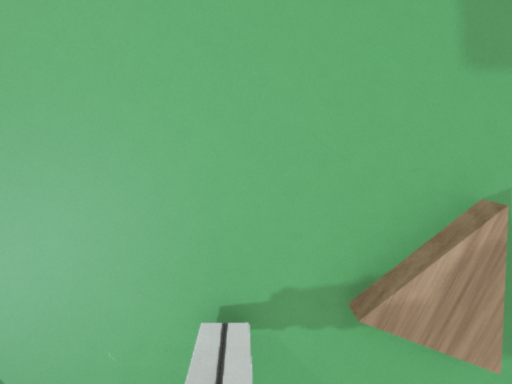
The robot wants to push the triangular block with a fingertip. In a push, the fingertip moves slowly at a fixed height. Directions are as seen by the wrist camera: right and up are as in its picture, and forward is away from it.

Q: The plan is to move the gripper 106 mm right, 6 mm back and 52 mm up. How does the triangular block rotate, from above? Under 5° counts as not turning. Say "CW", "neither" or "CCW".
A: CW

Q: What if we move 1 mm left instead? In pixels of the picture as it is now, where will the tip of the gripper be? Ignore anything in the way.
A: [222, 332]
